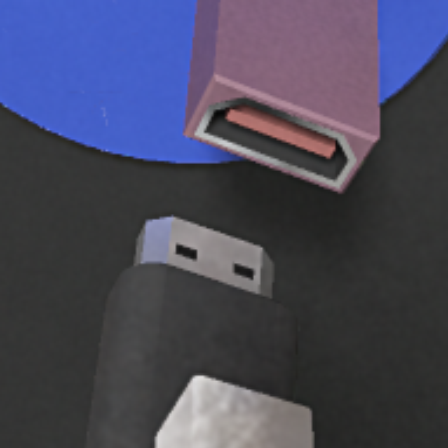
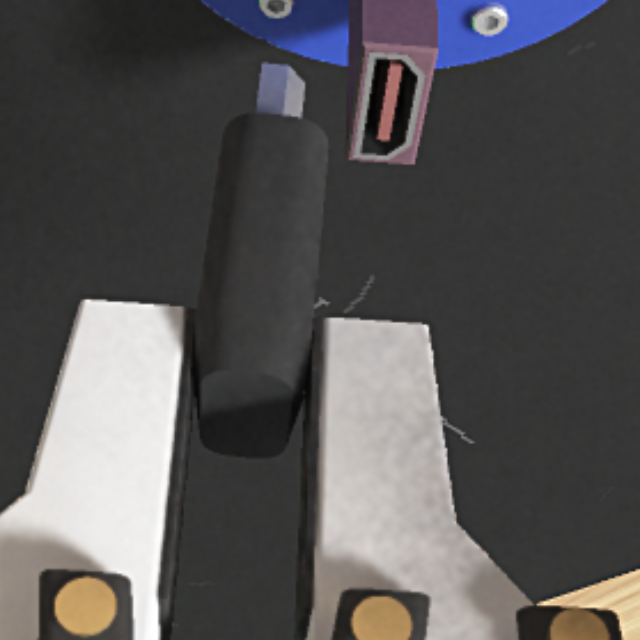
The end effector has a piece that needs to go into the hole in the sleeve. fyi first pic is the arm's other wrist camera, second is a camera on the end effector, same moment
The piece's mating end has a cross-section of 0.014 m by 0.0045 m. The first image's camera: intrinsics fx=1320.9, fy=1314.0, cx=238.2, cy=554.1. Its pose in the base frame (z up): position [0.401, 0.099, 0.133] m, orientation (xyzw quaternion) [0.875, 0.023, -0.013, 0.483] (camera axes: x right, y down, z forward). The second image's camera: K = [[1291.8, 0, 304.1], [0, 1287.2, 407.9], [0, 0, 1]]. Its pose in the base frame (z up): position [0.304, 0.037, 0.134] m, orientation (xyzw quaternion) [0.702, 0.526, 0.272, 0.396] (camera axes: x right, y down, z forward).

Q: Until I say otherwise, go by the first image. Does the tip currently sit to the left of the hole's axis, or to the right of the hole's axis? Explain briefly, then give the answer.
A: Tip at [209, 244], hole at [280, 139]
Gap along the axis ≈ 4.4 mm
Pushed straight in, it lands at [212, 213]
Its miss has a component of 64.0 px to the left
Scale that way ≈ 9.93 px/mm
Offset = 64.0 / 9.93 = 6.4 mm
Answer: left
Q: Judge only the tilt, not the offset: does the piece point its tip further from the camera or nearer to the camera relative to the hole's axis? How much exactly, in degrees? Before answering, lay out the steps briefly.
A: If it were straight, the piece would be seen about 45° from end-on
It's seen about 47° from end-on
Its tail end leans 47 - 45 = 2° further from the camera, so its tip points nearer to the camera
Answer: 2 degrees nearer
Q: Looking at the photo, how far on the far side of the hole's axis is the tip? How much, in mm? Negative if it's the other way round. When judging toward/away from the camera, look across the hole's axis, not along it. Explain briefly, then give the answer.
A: The first image: tip at [209, 244], hole at [280, 139]
The second image: tip at [280, 113], hole at [389, 109]
Let g be the gap along the axis, d the offset away from the first image's camera, and s the offset to the right in the first image
s ≈ -6.4 mm
In the first image it looks 10.5 mm out along the axis: 0.65 g + 0.76 d + 0.03 s = 10.5
In the second image it looks -11.5 mm across the axis (right is positive): -0.97 d + 0.23 s = -11.5
Solving: g = 4.4 mm, d = 10.3 mm
Answer: 10.3
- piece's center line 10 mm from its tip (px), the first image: [202, 319]
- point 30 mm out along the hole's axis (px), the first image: [270, 375]
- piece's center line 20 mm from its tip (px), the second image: [263, 260]
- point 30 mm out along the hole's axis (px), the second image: [389, 330]
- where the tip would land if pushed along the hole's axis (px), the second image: [282, 84]
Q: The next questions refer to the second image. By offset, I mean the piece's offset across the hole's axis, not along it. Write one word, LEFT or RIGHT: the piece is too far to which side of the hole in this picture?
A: LEFT
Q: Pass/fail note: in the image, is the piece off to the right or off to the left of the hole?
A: Off to the left
